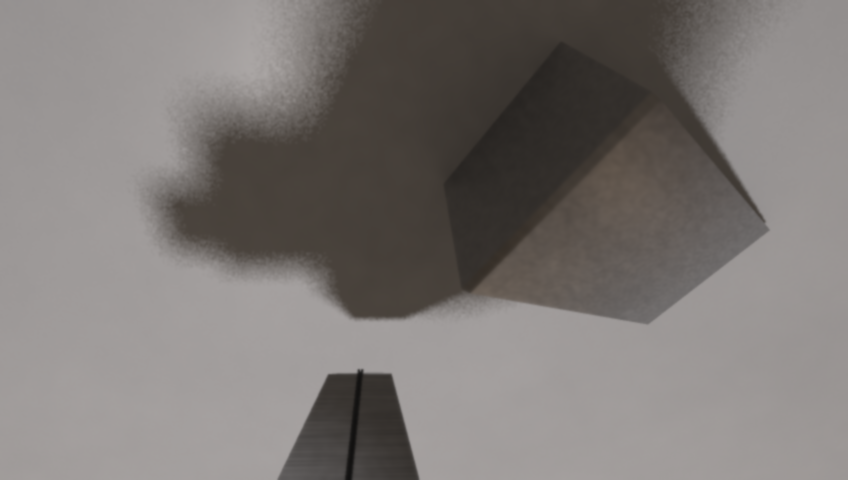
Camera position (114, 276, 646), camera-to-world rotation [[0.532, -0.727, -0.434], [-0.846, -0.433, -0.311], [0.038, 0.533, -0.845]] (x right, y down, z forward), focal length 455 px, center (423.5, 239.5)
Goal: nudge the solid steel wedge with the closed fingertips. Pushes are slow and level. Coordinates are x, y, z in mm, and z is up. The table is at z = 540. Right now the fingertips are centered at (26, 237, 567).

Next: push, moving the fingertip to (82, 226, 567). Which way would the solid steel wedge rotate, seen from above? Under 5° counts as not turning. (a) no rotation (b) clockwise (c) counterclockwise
b
